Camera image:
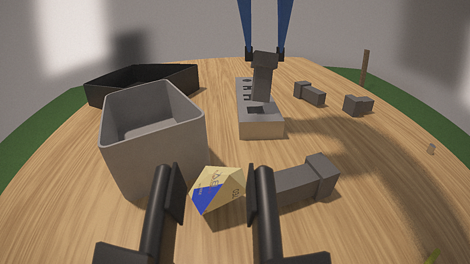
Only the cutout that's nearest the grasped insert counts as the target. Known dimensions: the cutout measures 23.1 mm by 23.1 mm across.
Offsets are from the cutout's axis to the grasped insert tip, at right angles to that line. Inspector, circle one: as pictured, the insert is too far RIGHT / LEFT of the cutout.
Right
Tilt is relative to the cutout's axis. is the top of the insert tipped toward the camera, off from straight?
no
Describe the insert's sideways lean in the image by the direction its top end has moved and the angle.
Right, 5°
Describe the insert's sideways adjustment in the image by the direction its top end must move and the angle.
Left, 5°
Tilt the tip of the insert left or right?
Right
